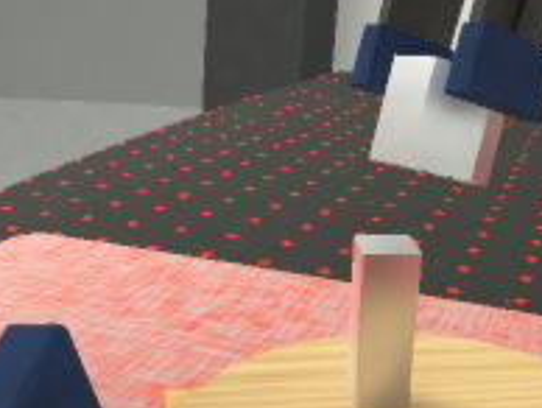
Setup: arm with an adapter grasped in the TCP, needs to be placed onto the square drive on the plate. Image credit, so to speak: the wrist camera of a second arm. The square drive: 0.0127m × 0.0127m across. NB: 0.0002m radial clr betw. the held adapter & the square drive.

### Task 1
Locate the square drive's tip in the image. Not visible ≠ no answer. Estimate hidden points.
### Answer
x=387, y=244

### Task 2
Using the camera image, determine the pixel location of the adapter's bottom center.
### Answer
x=428, y=173

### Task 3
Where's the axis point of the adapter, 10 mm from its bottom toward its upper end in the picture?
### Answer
x=438, y=132

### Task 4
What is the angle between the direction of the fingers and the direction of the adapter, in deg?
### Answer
0.0

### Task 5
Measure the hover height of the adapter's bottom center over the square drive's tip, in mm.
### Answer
11

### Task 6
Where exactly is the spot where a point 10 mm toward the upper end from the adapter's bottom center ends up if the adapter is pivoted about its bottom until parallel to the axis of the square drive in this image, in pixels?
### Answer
x=432, y=132

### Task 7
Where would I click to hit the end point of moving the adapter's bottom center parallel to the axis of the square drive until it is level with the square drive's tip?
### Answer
x=424, y=217

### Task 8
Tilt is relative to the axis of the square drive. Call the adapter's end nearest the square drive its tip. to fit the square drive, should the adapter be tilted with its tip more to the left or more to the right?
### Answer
right

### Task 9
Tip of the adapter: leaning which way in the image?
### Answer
Left

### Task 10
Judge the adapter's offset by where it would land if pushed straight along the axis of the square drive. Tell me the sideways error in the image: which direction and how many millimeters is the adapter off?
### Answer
Right, 8 mm

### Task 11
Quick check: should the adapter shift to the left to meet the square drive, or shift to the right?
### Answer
It should shift to the left.

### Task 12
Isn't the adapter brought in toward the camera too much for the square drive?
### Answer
No

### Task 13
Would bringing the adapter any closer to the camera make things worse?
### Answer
No

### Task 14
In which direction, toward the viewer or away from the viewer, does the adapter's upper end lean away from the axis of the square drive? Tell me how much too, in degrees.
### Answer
14.3 deg away

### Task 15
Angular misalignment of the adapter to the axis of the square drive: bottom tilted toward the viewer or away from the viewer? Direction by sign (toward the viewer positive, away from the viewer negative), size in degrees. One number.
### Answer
14.3

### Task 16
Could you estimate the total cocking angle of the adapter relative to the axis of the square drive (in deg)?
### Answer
16.7
